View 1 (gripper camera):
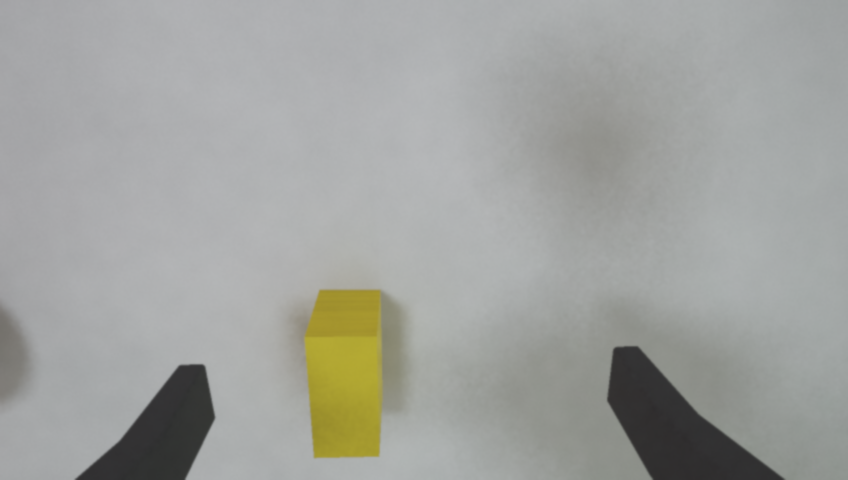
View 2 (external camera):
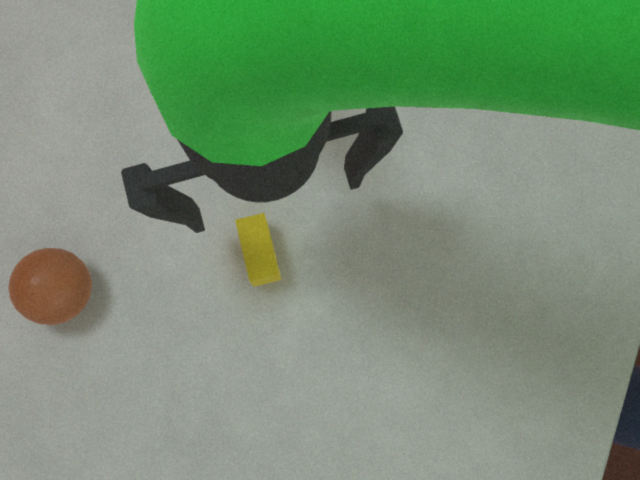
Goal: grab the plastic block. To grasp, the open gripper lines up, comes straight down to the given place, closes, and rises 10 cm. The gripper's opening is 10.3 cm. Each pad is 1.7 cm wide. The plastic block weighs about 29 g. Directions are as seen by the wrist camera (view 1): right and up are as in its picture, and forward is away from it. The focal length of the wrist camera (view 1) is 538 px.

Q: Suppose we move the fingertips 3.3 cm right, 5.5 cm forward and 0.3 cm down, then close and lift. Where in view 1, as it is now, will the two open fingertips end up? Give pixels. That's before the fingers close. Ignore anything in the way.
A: (363, 355) and (646, 344)

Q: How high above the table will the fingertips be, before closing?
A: 0.9 cm

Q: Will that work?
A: No.
